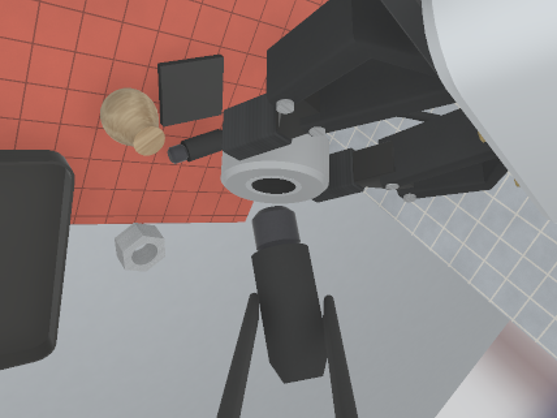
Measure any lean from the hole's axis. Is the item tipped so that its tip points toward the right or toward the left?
Its tip points toward the left.

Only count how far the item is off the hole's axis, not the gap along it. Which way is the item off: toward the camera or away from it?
Toward the camera, 2.3 mm.

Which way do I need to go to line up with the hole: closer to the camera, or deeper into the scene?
Deeper into the scene.

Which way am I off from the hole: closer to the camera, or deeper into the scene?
Closer to the camera.
